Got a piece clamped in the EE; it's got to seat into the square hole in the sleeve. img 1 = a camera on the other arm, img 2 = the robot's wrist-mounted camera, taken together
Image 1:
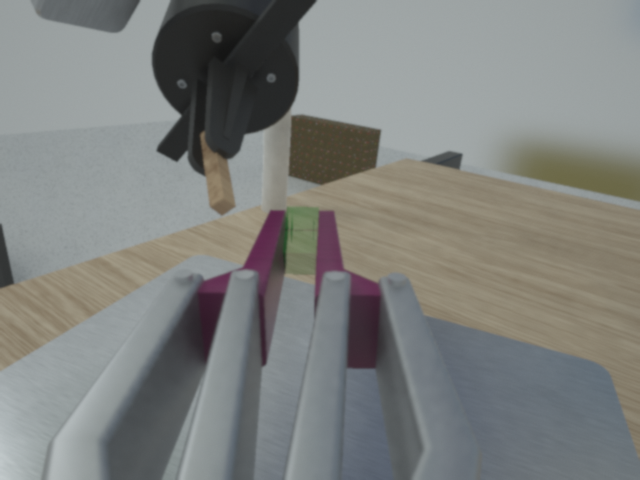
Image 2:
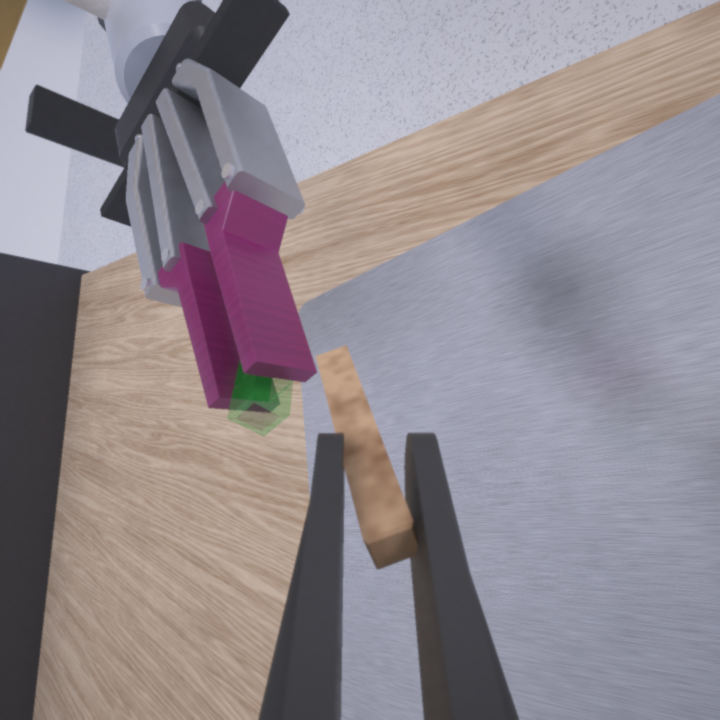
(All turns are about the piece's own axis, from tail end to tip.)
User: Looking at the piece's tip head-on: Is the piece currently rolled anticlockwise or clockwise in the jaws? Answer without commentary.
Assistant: clockwise
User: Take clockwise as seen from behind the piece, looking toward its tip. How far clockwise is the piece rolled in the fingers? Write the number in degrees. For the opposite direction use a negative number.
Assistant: -17
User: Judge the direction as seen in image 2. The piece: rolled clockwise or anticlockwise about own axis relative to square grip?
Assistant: anticlockwise
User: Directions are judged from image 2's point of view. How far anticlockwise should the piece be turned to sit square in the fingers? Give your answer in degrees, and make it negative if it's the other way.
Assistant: -17
